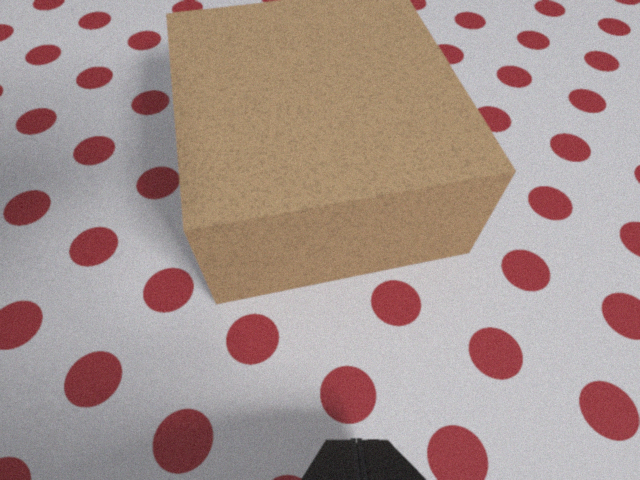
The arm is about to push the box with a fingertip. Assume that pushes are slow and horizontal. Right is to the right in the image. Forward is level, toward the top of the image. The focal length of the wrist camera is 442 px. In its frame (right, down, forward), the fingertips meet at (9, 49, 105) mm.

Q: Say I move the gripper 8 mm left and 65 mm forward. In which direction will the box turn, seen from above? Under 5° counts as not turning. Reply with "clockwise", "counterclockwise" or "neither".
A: neither

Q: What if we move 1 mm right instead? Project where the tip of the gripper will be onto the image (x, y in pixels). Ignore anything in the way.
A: (360, 447)
